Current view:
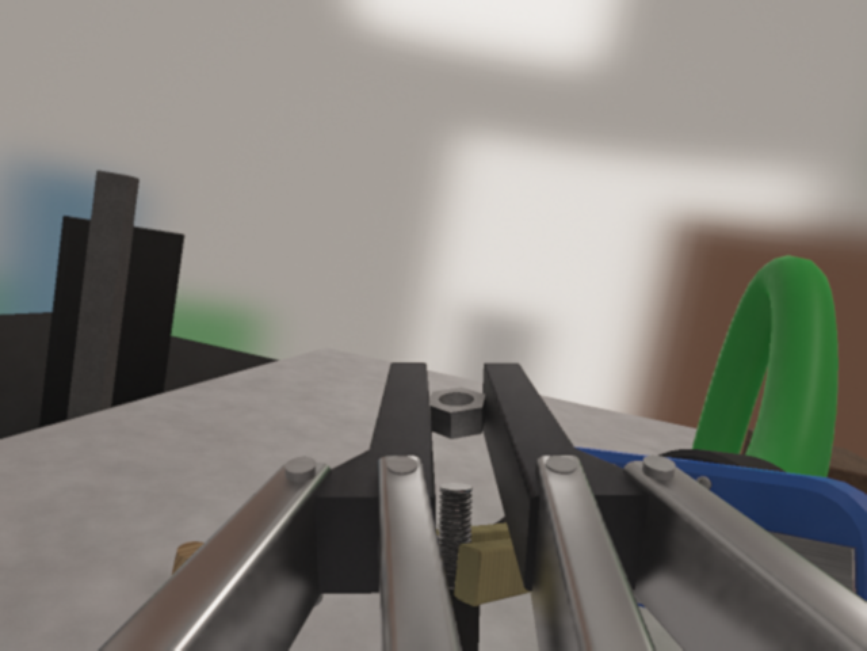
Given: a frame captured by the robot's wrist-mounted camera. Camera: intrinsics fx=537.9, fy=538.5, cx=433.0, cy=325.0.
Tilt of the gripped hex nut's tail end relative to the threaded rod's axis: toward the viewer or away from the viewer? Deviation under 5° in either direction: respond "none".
Toward

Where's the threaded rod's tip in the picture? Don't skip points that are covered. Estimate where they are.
(455, 486)

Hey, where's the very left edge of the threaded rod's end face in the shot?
(439, 485)

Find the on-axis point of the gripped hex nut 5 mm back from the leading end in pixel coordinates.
(456, 406)

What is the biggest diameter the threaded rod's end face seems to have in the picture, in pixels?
33

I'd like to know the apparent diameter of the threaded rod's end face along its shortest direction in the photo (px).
7

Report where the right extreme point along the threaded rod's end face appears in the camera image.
(472, 487)

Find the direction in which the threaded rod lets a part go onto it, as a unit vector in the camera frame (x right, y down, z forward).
[-0.03, 1.00, -0.08]

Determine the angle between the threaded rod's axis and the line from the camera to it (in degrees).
78

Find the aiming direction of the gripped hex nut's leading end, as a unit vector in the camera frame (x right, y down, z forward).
[0.03, 0.96, 0.27]

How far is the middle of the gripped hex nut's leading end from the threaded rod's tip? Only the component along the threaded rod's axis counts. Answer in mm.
13.7 mm

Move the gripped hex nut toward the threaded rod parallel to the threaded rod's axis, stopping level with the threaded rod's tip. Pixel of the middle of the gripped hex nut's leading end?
(455, 484)
